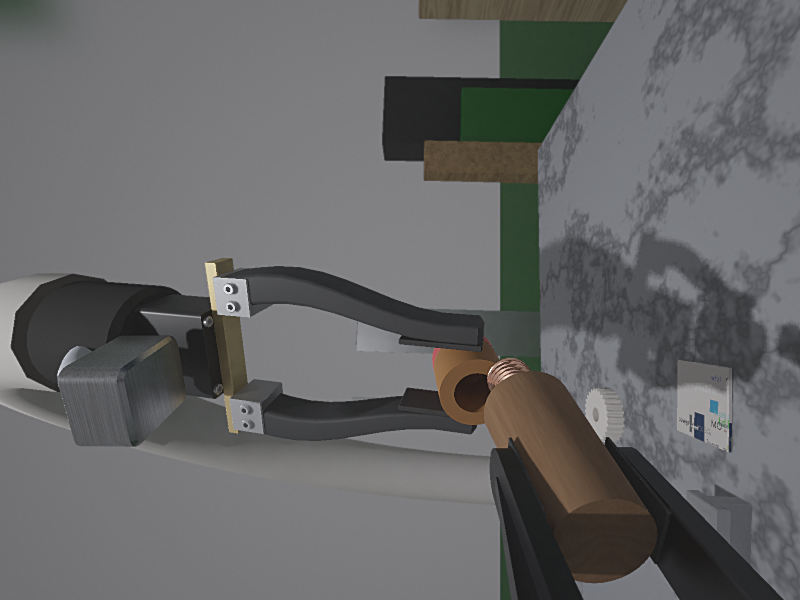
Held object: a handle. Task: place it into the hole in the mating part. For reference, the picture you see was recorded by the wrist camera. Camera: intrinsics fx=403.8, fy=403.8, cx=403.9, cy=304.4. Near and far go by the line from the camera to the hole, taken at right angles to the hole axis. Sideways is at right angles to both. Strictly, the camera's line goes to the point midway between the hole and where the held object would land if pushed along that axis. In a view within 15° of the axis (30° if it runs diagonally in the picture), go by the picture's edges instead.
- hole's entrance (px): (476, 393)
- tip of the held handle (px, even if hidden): (508, 376)
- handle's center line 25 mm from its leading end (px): (530, 415)
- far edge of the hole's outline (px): (484, 410)
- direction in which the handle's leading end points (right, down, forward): [-0.02, -0.30, 0.95]
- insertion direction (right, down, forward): [-0.02, -0.30, 0.95]
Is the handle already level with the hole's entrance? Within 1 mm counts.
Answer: no
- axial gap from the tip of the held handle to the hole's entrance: 8.0 mm
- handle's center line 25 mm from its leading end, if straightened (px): (530, 415)
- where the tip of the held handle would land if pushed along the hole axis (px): (502, 366)
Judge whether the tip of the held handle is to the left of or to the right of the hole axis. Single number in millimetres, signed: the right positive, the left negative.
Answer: 13.4
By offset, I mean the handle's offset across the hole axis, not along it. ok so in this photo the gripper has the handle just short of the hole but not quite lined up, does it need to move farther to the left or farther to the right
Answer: farther to the left
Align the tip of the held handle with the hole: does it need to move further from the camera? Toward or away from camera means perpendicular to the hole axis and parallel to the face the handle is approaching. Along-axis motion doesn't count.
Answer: yes
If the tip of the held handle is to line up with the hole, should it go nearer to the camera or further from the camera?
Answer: further
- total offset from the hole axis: 14.6 mm
